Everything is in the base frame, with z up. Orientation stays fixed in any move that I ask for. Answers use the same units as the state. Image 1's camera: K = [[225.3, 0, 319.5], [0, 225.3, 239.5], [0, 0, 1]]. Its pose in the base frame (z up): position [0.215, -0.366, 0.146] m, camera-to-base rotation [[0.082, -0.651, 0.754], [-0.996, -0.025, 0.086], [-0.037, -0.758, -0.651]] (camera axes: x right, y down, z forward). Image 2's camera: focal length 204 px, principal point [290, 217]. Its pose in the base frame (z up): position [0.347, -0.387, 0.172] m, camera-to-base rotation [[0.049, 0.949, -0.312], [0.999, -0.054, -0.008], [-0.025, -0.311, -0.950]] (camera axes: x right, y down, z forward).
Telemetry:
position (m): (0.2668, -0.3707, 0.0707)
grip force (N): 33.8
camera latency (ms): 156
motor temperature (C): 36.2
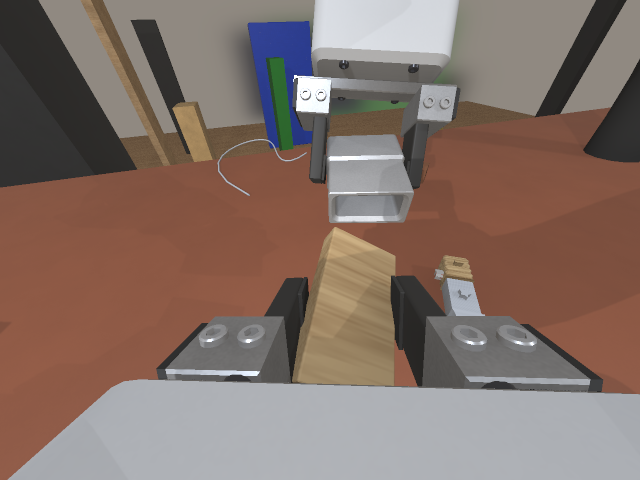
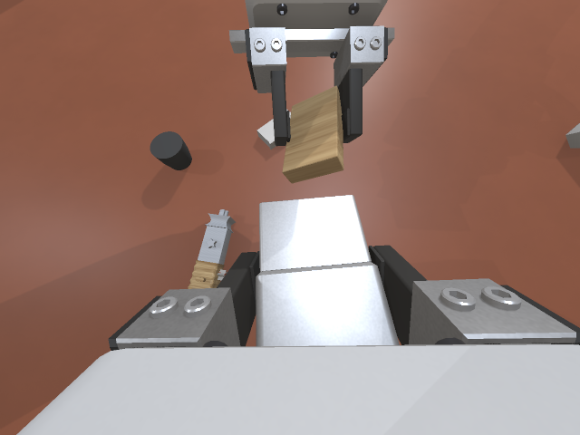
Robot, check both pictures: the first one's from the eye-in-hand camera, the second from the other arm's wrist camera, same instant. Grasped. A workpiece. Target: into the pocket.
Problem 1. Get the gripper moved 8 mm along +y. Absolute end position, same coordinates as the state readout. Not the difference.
(0.2668, -0.3627, 0.0707)
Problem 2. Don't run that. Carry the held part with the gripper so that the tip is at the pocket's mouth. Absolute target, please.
(0.2902, -0.3760, 0.0761)
